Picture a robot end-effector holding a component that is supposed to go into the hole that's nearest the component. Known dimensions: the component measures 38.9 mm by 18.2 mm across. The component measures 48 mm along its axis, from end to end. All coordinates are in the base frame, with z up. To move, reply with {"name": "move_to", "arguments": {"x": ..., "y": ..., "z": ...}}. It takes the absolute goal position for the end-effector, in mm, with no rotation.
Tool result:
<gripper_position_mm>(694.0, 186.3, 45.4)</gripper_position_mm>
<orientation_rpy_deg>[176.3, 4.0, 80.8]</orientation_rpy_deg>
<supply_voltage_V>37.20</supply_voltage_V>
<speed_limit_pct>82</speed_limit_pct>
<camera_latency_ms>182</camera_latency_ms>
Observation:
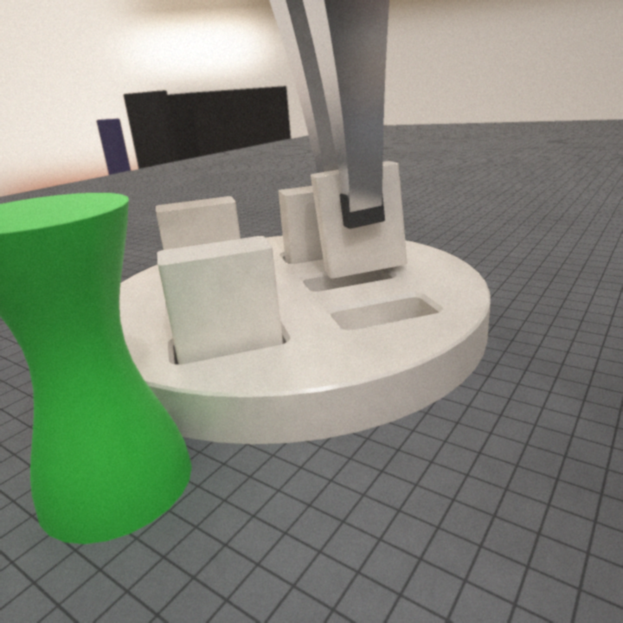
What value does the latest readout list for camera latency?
182 ms
